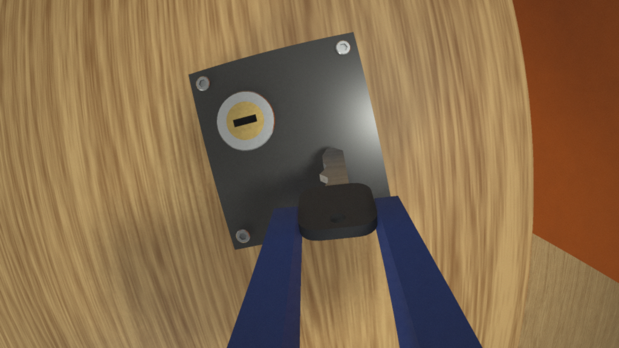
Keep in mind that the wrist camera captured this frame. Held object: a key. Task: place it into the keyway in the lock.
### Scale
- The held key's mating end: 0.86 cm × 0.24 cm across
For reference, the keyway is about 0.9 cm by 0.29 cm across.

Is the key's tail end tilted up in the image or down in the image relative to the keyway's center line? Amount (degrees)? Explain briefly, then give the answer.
Leading end at (330, 151)
30 mm back along its center line: (335, 196)
If it were straight, that would be at (336, 161)
The difference has a component of 36.5 px down in the image
At about 3.59 px/mm, that's 36.5 / 3.59 = 10.2 mm
Its tail end leans asin(10.2 / 30) = 20° that way, so its leading end points up in the image
Answer: Down, 20 deg

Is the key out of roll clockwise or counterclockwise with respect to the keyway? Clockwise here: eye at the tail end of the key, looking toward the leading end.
Clockwise

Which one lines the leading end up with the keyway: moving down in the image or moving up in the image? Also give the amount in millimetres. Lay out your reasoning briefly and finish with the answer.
Leading end at (330, 151), keyway at (245, 120)
Gap along the axis ≈ 5.0 mm
Pushed straight in, it lands at (329, 150)
Its miss has a component of 29.8 px down in the image
Scale that way ≈ 2.68 px/mm
Offset = 29.8 / 2.68 = 11.1 mm
Answer: Up, 11.1 mm

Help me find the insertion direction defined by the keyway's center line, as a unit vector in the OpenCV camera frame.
[0.01, -0.16, 0.99]

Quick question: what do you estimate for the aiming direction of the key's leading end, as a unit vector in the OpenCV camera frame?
[0.01, -0.48, 0.88]

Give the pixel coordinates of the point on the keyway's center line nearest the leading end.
(242, 120)

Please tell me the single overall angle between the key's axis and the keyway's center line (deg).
20 deg

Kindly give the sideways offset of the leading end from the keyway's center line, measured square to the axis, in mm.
33.7 mm
